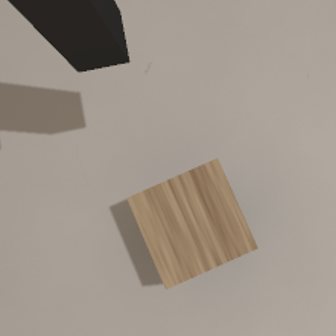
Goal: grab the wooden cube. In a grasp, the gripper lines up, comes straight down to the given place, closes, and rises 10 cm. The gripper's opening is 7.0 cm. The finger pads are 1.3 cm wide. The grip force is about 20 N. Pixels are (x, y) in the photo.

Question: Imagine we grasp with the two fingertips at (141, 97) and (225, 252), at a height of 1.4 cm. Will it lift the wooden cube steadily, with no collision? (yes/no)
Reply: no
